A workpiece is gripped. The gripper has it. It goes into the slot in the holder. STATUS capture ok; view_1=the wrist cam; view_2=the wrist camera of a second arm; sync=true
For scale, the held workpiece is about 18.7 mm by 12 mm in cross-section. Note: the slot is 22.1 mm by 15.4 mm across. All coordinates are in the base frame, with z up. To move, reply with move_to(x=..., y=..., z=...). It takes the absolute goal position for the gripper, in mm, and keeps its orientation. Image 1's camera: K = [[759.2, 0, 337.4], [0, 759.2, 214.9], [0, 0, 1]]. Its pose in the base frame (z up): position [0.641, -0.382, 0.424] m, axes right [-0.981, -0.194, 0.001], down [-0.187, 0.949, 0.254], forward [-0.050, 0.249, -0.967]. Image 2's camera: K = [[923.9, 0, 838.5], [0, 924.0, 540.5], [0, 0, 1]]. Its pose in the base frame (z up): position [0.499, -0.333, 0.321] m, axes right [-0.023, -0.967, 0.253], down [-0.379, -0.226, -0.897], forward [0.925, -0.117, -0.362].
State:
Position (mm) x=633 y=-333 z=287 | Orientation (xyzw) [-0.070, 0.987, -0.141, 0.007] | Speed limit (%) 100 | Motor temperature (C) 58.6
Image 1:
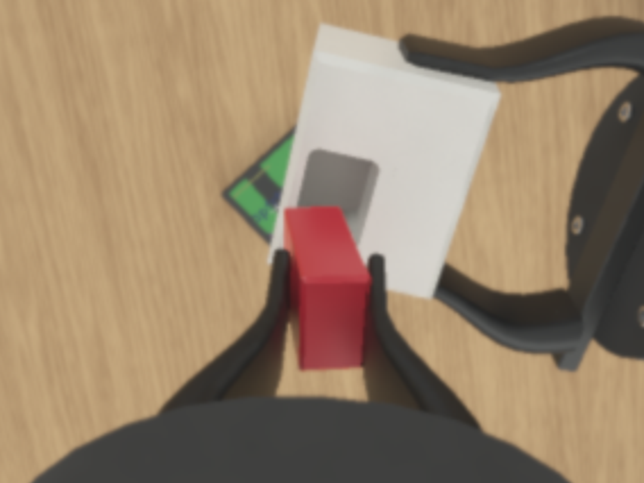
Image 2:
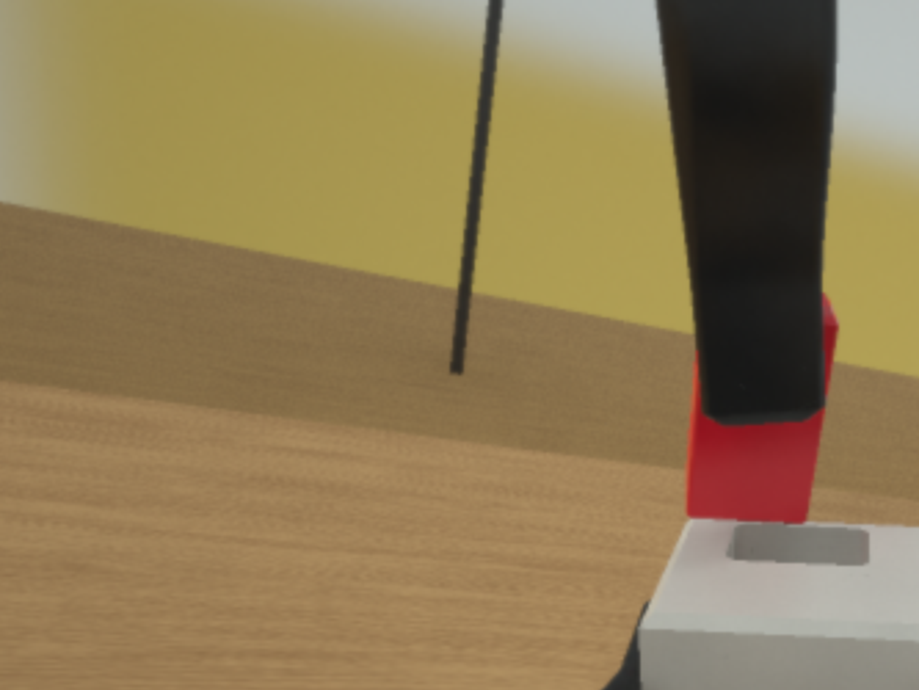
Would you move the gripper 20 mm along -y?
move_to(x=633, y=-353, z=287)
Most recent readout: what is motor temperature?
58.6 C
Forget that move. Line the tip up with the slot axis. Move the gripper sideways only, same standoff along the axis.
move_to(x=630, y=-342, z=289)
